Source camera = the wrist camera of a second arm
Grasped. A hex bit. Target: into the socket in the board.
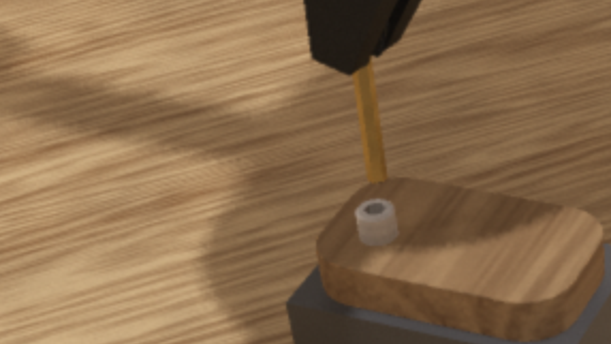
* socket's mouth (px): (374, 208)
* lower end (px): (377, 180)
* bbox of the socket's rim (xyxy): [363, 202, 385, 214]
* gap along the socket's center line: 4.0 mm
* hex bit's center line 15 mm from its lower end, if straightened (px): (364, 95)
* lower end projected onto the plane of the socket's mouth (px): (380, 201)

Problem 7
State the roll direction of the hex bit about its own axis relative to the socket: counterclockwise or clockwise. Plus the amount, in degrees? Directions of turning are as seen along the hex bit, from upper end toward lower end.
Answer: Unclear from this view: probably between 10.0° clockwise and 34.0° counterclockwise. I'd look again from closer, or from another side.

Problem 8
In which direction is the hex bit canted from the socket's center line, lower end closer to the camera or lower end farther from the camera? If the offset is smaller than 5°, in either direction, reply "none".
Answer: closer

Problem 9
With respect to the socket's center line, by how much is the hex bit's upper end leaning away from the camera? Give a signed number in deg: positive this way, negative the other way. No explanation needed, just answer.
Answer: +11.4

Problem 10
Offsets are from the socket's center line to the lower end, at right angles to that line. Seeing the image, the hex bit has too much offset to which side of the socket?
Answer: The right

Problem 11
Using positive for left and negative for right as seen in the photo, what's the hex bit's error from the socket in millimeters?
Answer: -1.2 mm

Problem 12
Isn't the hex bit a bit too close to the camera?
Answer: No

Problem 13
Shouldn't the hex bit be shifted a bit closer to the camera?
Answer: Yes
